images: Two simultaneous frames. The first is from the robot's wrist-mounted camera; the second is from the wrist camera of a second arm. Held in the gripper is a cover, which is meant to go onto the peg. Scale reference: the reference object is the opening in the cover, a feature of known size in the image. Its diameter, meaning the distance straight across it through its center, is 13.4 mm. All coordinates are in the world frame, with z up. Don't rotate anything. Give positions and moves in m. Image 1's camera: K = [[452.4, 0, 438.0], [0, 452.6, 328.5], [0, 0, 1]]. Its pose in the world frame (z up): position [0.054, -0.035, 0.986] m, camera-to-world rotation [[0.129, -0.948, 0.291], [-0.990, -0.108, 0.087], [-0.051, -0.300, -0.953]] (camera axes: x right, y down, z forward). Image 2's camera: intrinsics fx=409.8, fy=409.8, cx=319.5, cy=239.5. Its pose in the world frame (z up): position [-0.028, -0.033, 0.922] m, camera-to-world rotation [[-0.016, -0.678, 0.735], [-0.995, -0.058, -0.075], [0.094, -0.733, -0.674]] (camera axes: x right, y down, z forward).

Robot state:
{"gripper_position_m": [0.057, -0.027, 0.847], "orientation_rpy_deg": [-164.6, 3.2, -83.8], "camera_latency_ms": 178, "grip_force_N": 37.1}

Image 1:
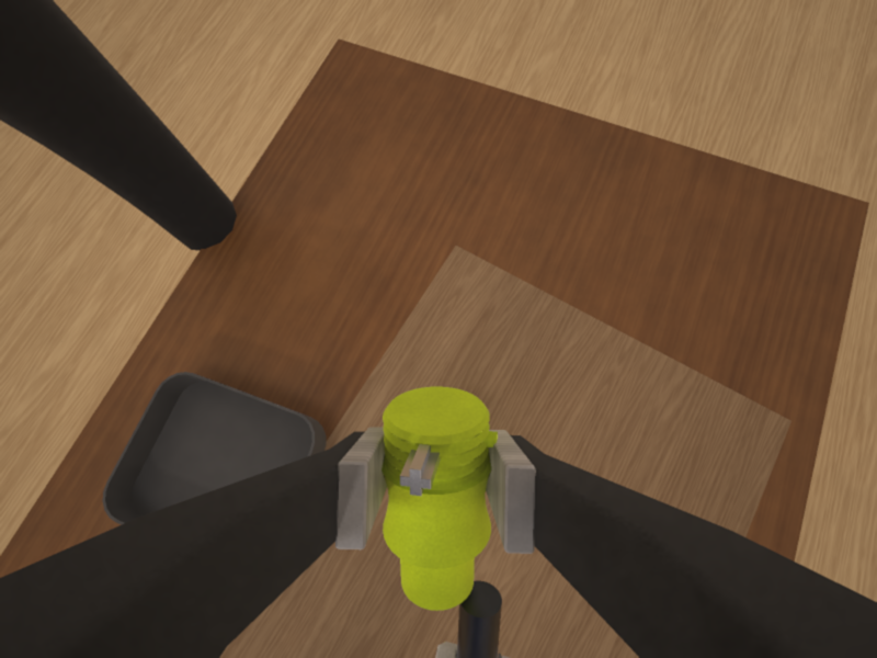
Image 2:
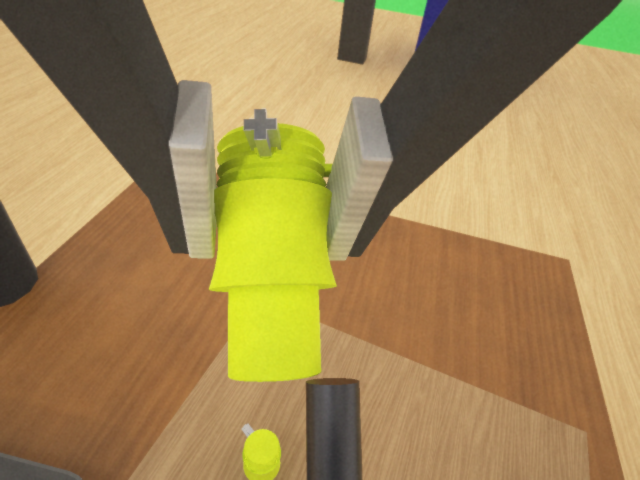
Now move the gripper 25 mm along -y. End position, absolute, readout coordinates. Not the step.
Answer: [0.057, -0.052, 0.847]
